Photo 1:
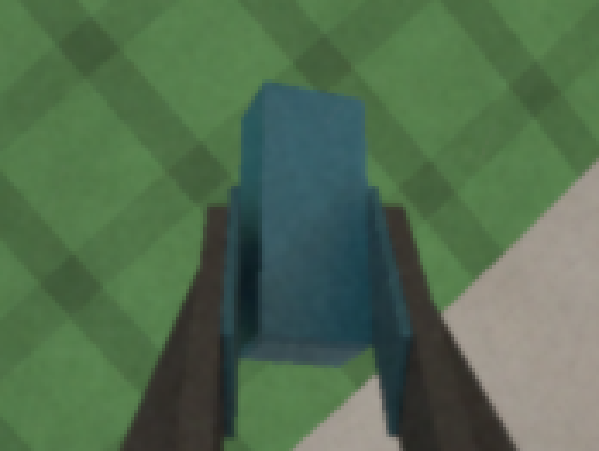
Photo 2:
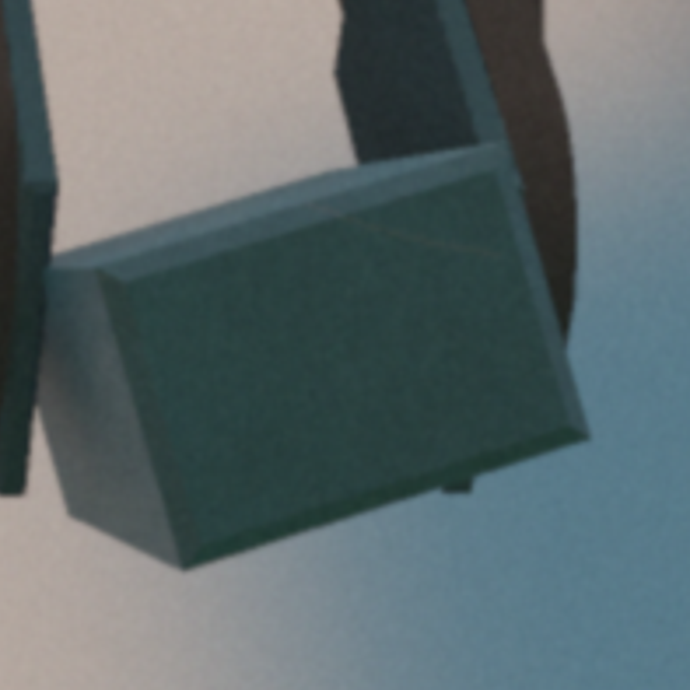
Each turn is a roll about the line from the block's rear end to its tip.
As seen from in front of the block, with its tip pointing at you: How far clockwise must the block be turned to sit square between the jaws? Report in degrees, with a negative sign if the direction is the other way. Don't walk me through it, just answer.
17.5
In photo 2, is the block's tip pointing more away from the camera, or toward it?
Toward
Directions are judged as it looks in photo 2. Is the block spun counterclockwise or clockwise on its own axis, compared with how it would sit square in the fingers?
Counterclockwise
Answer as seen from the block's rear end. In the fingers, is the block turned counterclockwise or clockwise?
Clockwise
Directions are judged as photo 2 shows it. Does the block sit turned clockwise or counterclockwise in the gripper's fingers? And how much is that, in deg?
Counterclockwise, 17.5 degrees
